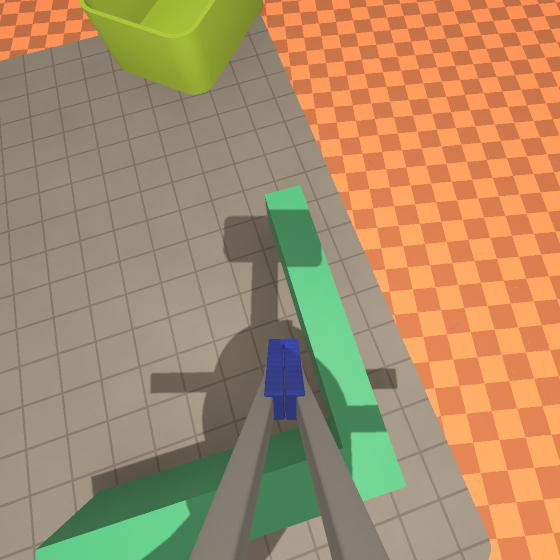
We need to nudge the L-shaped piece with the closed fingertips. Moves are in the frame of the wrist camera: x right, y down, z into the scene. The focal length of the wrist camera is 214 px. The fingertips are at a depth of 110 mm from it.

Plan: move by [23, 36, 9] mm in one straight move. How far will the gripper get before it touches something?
About 19 mm
